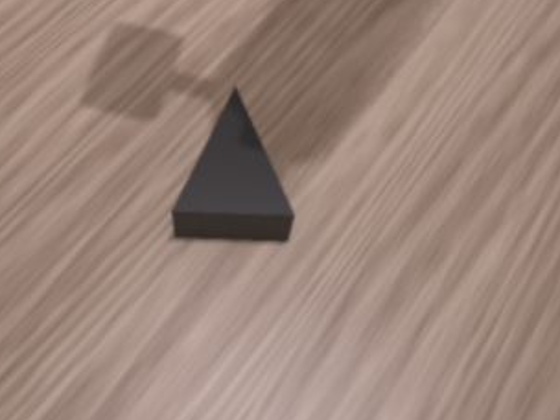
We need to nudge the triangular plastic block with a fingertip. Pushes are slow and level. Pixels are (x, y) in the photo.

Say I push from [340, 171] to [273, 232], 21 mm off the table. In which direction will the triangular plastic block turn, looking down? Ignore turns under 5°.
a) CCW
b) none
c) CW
c
